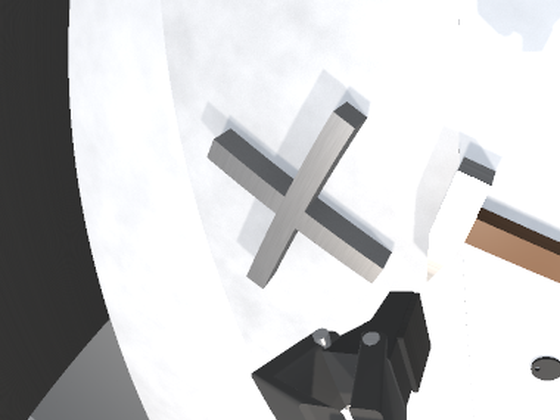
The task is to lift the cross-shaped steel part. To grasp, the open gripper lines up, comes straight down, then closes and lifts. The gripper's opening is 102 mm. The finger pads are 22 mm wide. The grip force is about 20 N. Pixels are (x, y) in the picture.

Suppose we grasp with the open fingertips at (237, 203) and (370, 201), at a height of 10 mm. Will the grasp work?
Yes
